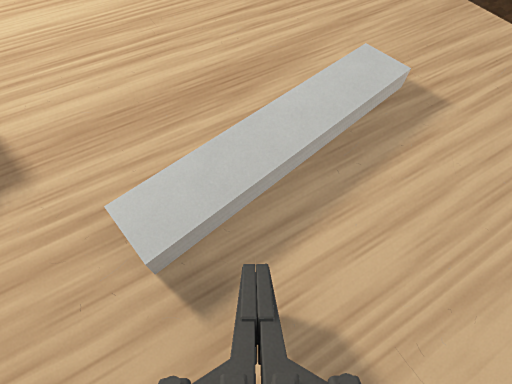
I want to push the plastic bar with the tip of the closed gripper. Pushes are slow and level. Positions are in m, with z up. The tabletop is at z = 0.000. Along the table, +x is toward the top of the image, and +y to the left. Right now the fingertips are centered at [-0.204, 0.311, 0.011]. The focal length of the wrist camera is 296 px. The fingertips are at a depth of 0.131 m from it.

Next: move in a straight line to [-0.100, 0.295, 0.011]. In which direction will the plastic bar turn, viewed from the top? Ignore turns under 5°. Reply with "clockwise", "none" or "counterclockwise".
clockwise

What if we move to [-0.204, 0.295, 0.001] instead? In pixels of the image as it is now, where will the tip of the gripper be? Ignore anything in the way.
[290, 288]

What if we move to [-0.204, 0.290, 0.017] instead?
[305, 279]
